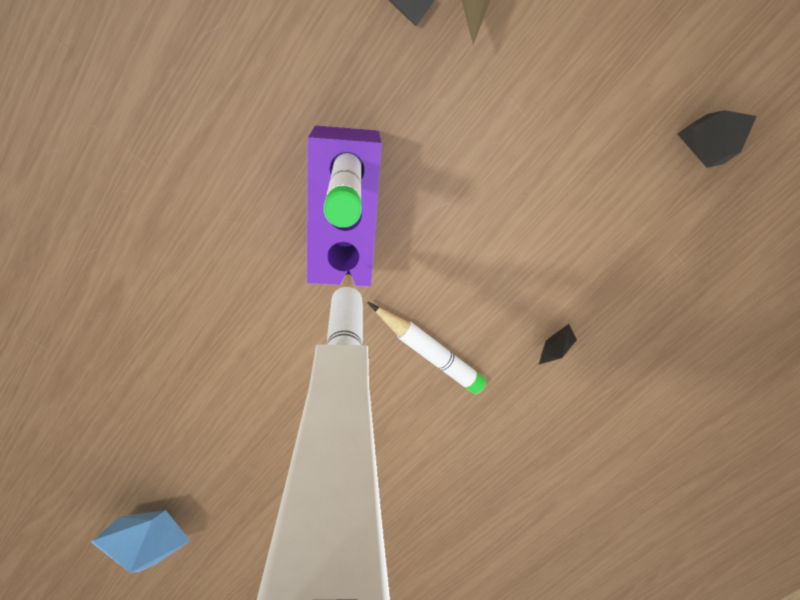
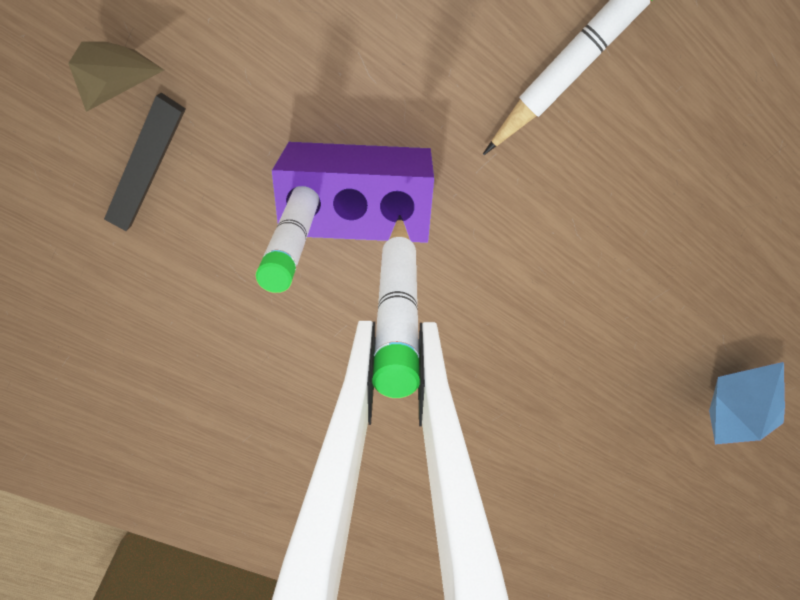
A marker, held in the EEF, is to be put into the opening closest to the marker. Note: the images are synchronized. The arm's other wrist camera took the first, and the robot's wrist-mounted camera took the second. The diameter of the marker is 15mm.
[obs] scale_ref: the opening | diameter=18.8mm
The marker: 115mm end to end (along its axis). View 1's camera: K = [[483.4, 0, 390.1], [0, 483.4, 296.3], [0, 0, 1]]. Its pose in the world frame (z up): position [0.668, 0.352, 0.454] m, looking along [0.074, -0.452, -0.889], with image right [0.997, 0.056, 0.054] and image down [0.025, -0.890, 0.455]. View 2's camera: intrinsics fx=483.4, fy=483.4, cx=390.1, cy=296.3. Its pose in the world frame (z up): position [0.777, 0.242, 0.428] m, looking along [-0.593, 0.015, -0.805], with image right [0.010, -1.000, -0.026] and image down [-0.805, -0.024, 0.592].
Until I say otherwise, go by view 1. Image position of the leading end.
[348, 271]
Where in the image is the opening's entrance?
[343, 256]
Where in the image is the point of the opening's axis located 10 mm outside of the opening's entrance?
[342, 263]
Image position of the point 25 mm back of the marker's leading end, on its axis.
[347, 291]
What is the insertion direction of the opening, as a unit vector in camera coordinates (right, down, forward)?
[-0.05, -0.45, 0.89]
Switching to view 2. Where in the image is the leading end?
[399, 216]
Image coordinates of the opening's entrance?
[397, 206]
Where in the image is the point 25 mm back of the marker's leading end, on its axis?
[399, 240]
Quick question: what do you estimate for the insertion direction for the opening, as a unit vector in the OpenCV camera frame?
[0.03, -0.59, 0.81]
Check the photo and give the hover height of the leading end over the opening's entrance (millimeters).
18
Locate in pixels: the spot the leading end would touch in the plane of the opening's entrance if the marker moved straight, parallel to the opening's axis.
[400, 201]
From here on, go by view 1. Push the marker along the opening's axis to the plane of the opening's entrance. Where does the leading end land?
[349, 259]
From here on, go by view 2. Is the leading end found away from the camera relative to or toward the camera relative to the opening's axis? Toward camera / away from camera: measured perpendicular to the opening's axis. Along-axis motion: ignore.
Toward
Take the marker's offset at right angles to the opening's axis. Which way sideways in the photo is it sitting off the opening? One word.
right
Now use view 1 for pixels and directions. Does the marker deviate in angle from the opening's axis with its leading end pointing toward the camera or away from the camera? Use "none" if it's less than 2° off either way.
none
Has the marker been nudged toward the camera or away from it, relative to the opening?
Away from it
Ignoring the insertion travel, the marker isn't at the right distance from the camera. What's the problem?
It's too far from the camera.
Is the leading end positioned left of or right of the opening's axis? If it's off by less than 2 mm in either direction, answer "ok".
Right
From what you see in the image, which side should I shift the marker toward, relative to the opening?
The left
